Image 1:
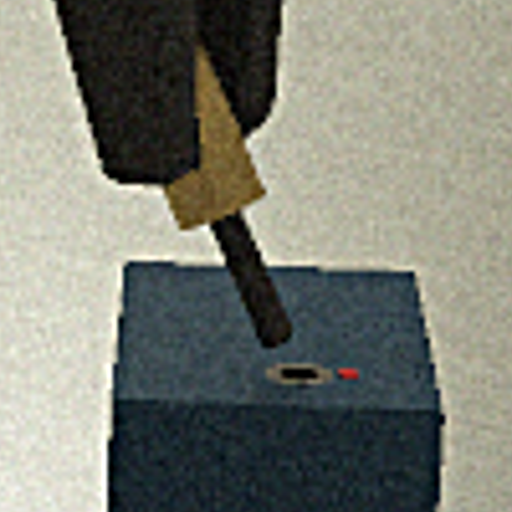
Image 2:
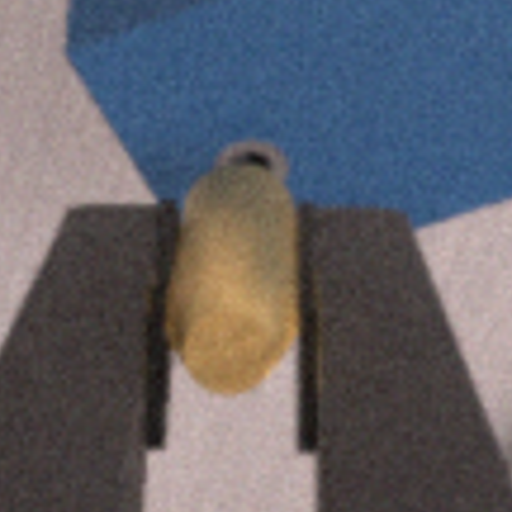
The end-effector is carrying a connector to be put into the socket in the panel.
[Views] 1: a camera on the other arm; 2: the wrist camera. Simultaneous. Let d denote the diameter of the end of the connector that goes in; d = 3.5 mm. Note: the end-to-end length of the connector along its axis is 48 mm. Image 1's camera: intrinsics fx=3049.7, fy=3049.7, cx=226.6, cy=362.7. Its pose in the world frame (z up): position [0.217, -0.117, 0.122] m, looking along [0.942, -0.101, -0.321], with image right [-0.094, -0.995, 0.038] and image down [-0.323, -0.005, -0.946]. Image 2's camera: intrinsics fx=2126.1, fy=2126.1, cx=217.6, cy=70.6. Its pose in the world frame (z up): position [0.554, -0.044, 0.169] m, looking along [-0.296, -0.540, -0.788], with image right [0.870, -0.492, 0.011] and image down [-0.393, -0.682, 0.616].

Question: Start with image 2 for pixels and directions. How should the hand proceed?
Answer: Swing the connector's back end 27° farther from the camera, pivoting on its tip. Shift the connector 1 mm right and 2 mm farther from the camera. Then push it straight in.

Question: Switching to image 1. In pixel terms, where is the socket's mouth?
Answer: [299, 374]

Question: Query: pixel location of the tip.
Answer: [279, 343]

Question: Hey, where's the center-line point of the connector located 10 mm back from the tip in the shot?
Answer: [239, 249]

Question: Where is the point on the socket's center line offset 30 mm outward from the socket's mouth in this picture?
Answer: [313, 75]

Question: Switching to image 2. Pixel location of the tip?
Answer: [242, 175]

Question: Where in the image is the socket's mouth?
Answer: [251, 168]

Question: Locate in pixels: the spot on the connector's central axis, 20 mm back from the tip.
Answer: [237, 237]

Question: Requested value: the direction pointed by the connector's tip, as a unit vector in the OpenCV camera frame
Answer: [0.03, -0.20, 0.98]

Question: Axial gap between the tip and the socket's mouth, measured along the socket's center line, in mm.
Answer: 3 mm

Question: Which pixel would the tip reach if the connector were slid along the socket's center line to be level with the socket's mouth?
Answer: [242, 152]

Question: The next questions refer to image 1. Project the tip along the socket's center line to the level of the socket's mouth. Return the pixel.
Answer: [278, 373]

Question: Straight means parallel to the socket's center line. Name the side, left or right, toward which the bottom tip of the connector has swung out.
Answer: right

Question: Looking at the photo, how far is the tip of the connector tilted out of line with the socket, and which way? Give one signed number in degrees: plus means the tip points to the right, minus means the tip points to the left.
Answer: 26°
